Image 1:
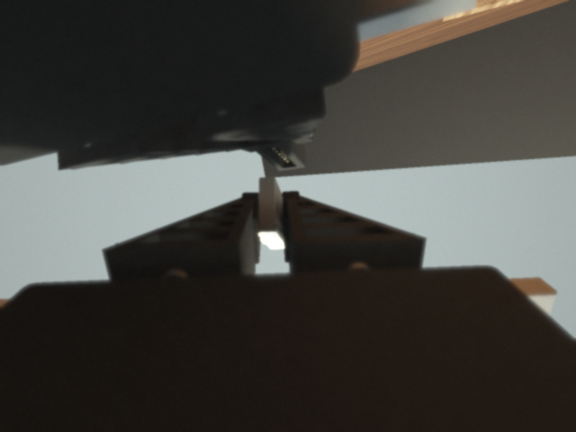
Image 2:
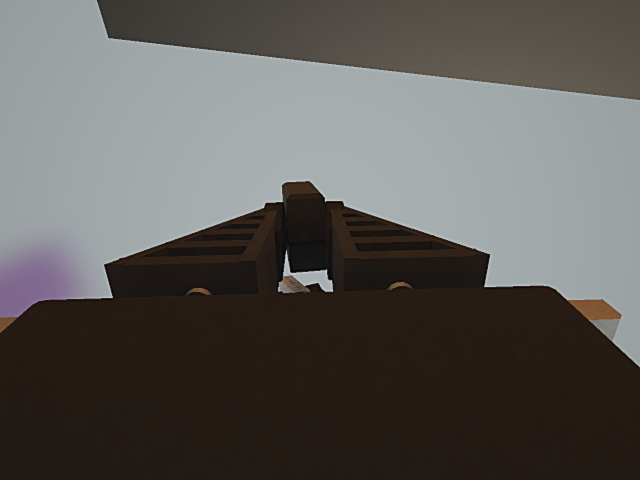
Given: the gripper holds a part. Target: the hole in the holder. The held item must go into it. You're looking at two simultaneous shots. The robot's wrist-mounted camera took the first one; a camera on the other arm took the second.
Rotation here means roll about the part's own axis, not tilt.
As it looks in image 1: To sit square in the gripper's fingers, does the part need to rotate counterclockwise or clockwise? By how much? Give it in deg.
clockwise, 8°
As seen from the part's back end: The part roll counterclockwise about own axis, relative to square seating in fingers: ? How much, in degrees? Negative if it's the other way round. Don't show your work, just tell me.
+8
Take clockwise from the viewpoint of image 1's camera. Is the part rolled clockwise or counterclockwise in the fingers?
counterclockwise
